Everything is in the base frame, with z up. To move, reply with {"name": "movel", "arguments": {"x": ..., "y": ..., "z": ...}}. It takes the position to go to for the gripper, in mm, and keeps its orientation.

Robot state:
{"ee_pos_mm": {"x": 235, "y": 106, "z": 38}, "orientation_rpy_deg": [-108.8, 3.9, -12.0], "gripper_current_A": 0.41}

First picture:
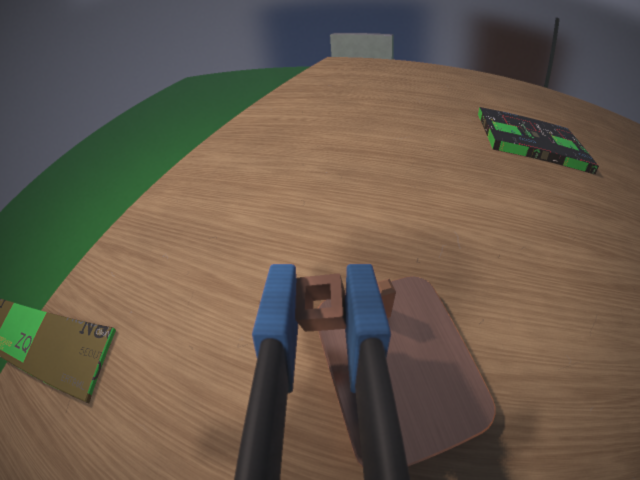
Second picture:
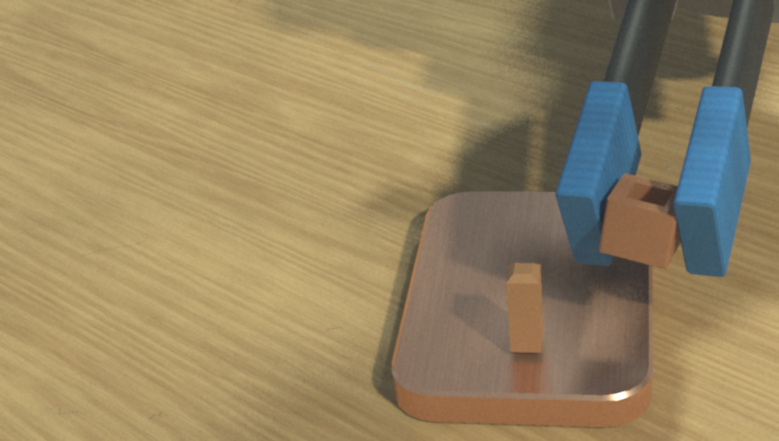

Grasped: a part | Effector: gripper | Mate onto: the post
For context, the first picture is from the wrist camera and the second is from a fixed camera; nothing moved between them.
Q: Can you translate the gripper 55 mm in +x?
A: {"name": "movel", "arguments": {"x": 290, "y": 106, "z": 38}}

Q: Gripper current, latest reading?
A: 0.41 A

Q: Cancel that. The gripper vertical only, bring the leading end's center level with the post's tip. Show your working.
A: Now at {"x": 235, "y": 106, "z": 38}
Move by {"x": 0, "y": 0, "z": -2}
x: 235 + 0 = 235
y: 106 + 0 = 106
z: 38 - 2 = 36
Answer: {"name": "movel", "arguments": {"x": 235, "y": 106, "z": 36}}
